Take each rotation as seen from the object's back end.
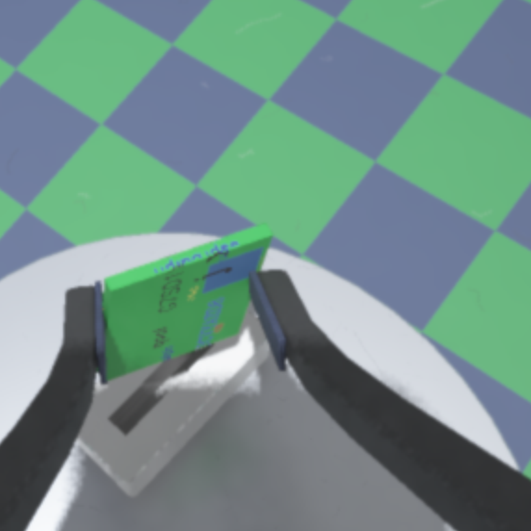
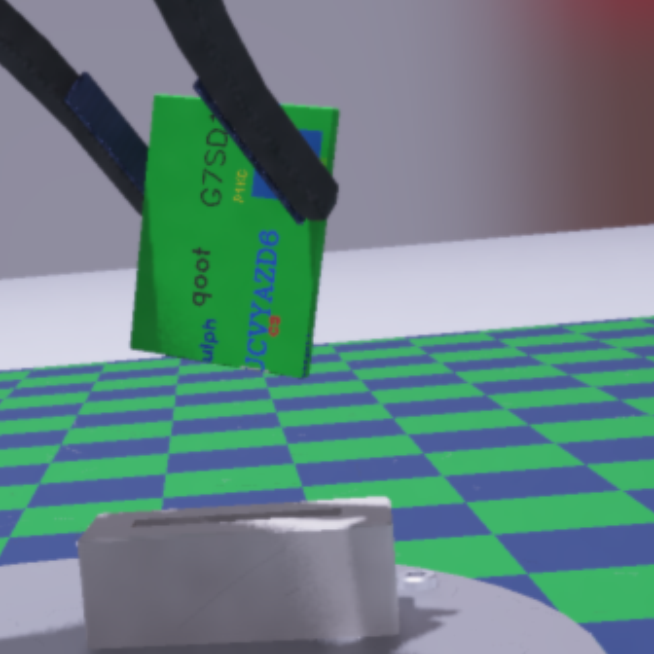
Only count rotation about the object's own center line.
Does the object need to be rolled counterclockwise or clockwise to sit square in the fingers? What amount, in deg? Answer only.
18 deg clockwise
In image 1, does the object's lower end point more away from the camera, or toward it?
away
